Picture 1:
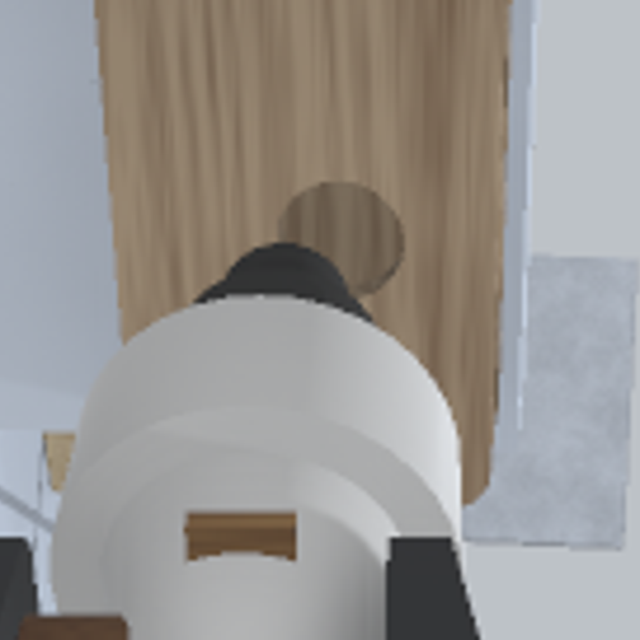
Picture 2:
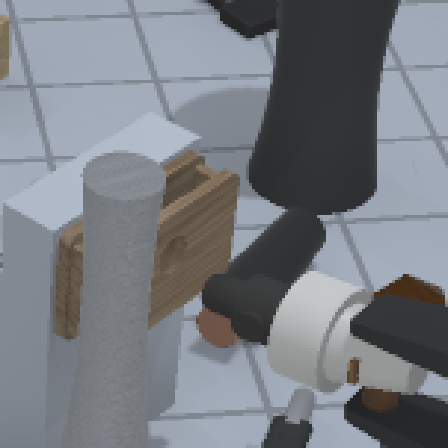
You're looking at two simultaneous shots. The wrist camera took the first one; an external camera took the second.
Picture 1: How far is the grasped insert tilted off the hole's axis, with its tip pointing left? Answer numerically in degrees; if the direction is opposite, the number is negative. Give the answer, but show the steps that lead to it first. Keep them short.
Tip at (286, 287)
50 mm back along its center line: (251, 632)
If it were straight, that would be at (186, 584)
The difference has a component of 76.5 px right
At about 14.37 px/mm, that's 76.5 / 14.37 = 5.3 mm
Its back end leans asin(5.3 / 50) = 6° that way, so its tip points left
=> 6

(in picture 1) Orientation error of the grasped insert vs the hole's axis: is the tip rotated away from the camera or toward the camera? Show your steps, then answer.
If it were straight, the grasped insert would be seen about 26° from end-on
It's seen about 29° from end-on
Its back end leans 29 - 26 = 3° away from the camera, so its tip points toward the camera
=> Toward

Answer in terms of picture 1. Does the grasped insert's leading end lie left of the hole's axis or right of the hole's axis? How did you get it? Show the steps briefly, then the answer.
Tip at (286, 287), hole at (340, 241)
Gap along the axis ≈ 15.0 mm
Pushed straight in, it lands at (307, 222)
Its miss has a component of 37.0 px left
Scale that way ≈ 10.49 px/mm
Offset = 37.0 / 10.49 = 3.5 mm
=> Left

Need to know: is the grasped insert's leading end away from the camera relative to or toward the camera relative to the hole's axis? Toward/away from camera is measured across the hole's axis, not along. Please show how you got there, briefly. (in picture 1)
Picture 1: tip at (286, 287), hole at (340, 241)
Picture 2: tip at (209, 289), hole at (172, 255)
Let g be the gap along the axis, d the offset away from picture 1's camera, and s the offset to the right in picture 1
s ≈ -3.5 mm
In picture 1 it looks 5.3 mm out along the axis: 0.41 g + 0.91 d + 0.02 s = 5.3
In picture 2 it looks 13.7 mm out along the axis: 0.88 g + 0.42 d - 0.2 s = 13.7
Solving: g = 15.2 mm, d = -1.0 mm
=> Toward

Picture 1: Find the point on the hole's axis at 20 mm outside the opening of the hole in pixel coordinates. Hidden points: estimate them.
(314, 330)

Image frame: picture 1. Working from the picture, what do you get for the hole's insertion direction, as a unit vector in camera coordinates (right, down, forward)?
[0.10, -0.55, 0.83]

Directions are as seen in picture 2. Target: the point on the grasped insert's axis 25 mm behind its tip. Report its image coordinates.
(286, 318)

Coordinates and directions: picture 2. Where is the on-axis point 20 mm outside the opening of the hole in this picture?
(228, 285)

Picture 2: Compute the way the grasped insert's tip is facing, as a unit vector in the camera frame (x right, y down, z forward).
[-0.80, -0.37, 0.47]

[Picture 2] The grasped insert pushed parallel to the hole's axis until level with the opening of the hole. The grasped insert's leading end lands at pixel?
(168, 266)

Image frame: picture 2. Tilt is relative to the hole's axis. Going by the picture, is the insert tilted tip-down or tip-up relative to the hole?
tip-down

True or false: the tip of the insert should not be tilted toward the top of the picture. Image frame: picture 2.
False
